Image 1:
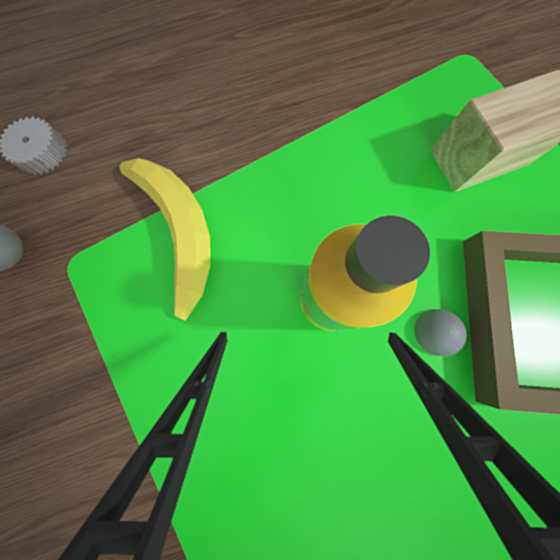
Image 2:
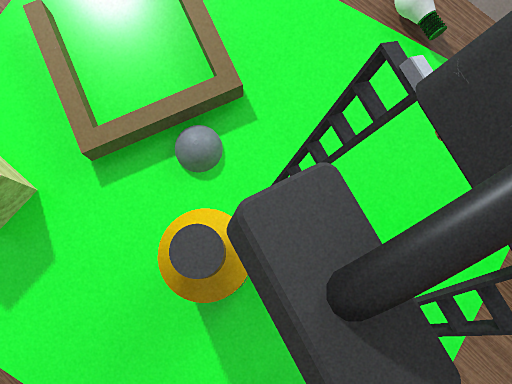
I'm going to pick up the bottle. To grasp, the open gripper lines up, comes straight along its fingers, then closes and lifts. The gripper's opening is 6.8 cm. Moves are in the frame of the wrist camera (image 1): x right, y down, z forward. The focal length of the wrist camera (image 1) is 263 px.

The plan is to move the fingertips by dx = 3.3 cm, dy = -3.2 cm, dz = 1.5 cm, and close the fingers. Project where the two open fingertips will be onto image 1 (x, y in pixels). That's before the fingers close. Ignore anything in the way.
(302, 264) and (444, 264)

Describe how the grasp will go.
It's held firmly, and lifts cleanly.

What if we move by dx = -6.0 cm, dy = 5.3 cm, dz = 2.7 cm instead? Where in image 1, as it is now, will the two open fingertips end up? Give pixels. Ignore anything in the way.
(124, 426) and (252, 428)

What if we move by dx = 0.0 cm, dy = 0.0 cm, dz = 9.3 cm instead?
(251, 310) and (338, 311)
